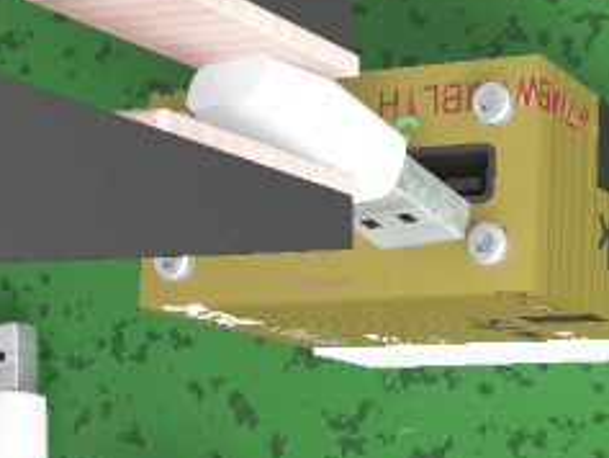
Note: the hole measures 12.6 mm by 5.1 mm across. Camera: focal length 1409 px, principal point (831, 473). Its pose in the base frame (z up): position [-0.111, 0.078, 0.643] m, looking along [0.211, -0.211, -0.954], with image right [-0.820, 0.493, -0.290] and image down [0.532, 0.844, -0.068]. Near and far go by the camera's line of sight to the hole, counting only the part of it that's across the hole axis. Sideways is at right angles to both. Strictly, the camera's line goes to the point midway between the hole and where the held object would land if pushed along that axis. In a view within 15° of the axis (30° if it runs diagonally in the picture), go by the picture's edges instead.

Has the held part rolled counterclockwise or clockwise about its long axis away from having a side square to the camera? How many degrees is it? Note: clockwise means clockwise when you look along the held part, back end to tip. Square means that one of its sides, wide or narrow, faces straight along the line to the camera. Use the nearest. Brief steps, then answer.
Across its tip, its midline runs from (423, 245) to (432, 210)
Square to the camera, that would run from (416, 244) to (439, 212)
So it's rolled about 33° counterclockwise
So: Counterclockwise, 33°
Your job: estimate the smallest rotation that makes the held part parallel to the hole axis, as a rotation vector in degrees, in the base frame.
[-19, 0, 0]
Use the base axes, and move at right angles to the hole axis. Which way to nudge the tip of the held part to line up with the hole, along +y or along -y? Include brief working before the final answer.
Move toward the bottom of the picture ≈ -6.0 mm, along [0.83, 0.55, 0.00]
Move to the far side ≈ 3.4 mm, along [0.55, -0.83, 0.00]
y: -6.0 × 0.55 + 3.4 × -0.83 = -6.1 mm
So: -y
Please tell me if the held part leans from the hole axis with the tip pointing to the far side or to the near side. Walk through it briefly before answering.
If it were straight, the held part would be seen about 35° from end-on
It's seen about 52° from end-on
Its back end leans 52 - 35 = 17° to the far side, so its tip points to the near side
So: Near side
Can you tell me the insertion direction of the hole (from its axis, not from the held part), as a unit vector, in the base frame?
[0.00, 0.00, -1.00]
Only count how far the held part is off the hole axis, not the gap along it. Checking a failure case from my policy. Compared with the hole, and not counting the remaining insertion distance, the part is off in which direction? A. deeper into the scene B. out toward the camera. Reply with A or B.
B
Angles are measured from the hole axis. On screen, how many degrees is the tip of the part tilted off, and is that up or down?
11°, down
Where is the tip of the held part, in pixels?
(428, 228)
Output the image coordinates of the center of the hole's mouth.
(439, 176)
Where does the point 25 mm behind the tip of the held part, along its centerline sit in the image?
(258, 104)
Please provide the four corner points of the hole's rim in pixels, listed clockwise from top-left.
(393, 158), (488, 150), (486, 194), (391, 201)
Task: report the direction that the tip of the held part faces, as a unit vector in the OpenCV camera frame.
[0.43, 0.34, 0.83]
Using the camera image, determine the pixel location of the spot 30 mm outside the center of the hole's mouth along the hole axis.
(265, 91)
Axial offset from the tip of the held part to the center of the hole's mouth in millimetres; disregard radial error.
2.9 mm
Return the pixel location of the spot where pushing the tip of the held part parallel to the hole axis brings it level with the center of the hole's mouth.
(442, 234)
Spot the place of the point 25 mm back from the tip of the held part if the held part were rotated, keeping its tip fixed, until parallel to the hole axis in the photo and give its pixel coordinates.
(282, 167)
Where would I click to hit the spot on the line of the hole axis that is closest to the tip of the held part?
(425, 169)
